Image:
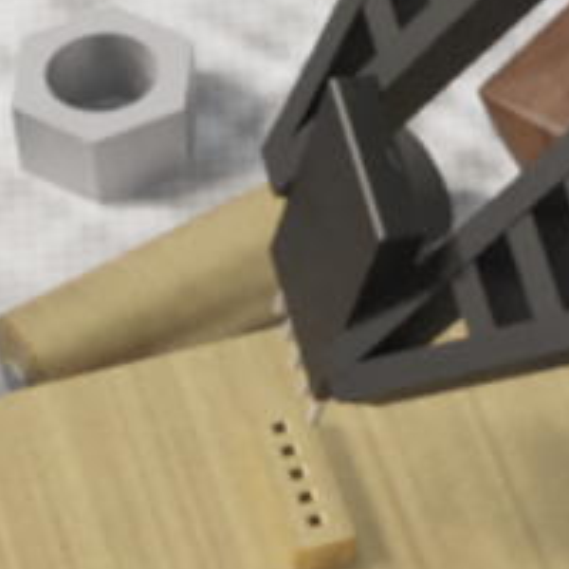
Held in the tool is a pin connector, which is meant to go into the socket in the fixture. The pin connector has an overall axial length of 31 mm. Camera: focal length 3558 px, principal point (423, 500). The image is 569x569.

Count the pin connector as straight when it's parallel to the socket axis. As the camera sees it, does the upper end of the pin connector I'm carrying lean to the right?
Yes

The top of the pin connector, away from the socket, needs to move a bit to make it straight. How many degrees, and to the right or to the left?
13.2° to the left

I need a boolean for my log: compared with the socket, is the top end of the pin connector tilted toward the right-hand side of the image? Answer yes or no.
yes

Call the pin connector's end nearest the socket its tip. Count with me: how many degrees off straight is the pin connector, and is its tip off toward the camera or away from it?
13.2 degrees, away from the camera.

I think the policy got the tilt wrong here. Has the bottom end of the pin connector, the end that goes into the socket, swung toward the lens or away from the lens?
away

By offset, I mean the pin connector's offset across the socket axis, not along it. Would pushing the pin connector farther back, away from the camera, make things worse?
Yes
